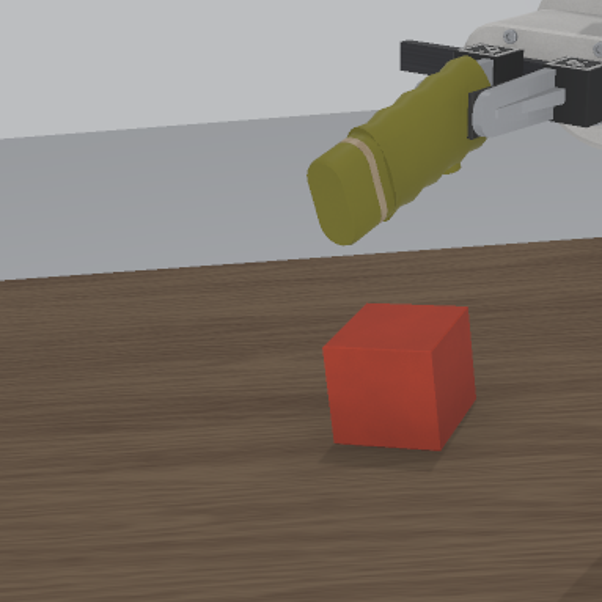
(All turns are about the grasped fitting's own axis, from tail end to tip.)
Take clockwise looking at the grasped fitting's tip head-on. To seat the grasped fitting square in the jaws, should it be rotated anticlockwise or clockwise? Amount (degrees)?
Clockwise, 7°

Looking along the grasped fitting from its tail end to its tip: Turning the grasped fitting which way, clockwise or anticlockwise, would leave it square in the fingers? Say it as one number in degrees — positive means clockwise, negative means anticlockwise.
-7

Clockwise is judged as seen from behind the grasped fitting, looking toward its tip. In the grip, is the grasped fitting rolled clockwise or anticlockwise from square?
Clockwise
